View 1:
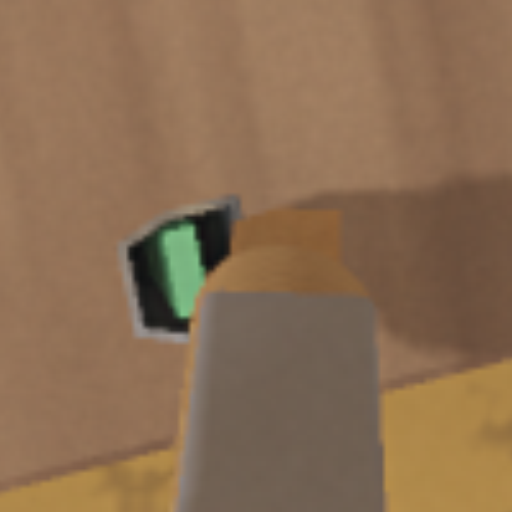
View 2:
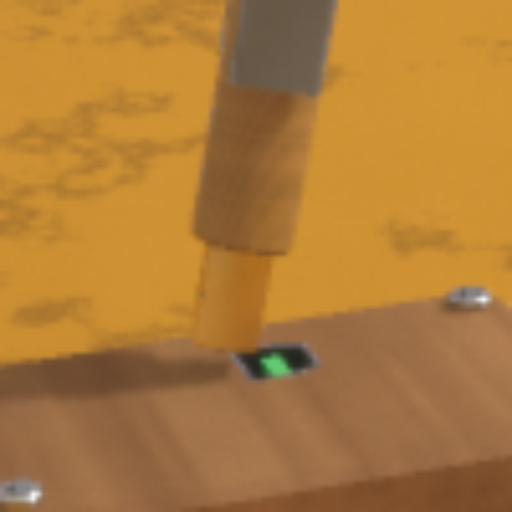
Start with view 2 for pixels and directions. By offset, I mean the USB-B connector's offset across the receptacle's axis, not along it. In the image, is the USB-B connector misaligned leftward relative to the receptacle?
Yes

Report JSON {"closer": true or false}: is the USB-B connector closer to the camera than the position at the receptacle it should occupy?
{"closer": true}

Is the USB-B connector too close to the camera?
Yes.

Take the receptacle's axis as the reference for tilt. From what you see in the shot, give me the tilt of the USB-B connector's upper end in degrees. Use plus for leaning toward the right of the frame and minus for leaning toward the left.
13.3°

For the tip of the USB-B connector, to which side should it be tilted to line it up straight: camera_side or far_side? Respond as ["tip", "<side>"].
["tip", "far_side"]
